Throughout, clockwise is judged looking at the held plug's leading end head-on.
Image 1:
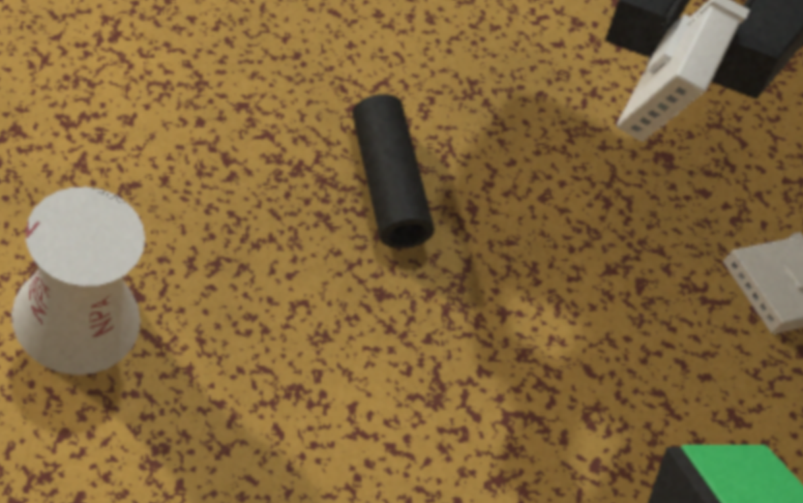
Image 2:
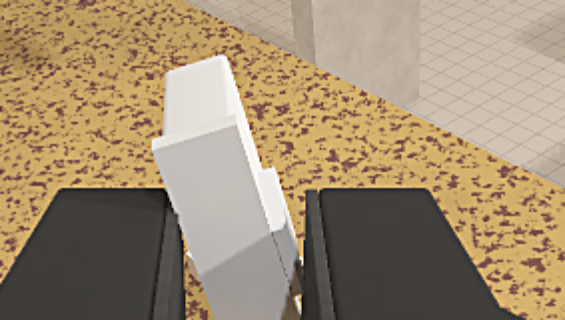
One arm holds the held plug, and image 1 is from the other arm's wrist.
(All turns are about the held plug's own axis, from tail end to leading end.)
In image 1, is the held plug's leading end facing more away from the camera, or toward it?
Toward

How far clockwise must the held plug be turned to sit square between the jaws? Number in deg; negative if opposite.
-17

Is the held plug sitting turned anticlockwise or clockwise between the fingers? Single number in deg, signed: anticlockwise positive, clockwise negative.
-17

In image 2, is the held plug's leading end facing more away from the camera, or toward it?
Away
